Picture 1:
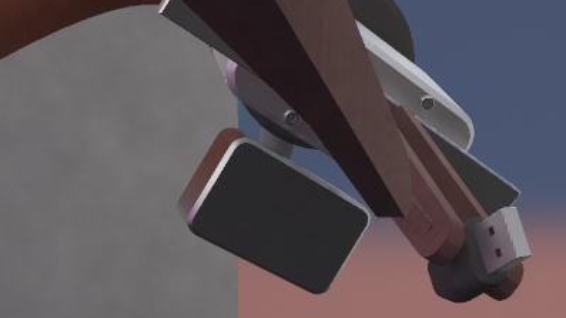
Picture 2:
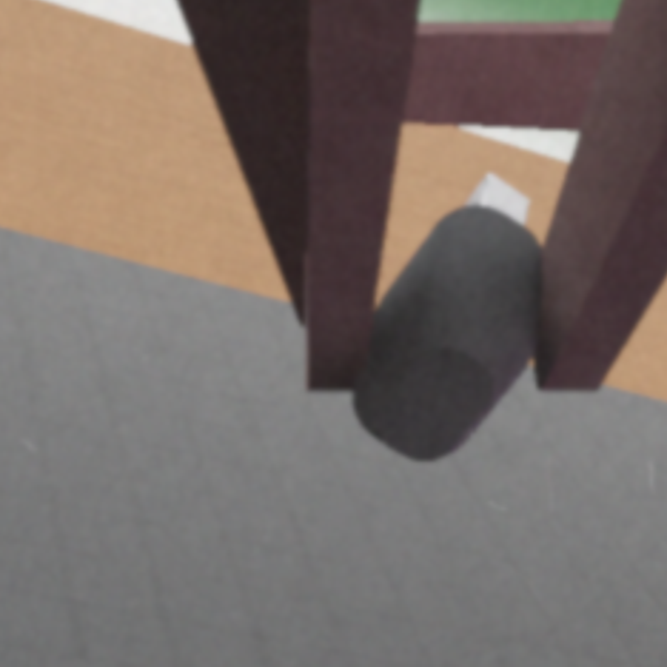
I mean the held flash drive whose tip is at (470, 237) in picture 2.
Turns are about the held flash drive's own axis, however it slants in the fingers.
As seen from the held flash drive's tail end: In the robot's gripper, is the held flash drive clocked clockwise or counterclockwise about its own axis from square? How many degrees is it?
32 deg clockwise

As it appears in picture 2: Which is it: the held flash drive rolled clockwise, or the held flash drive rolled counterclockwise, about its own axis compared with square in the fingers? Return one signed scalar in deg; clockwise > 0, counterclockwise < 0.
32

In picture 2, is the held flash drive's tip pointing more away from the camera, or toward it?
away

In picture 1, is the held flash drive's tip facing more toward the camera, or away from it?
toward
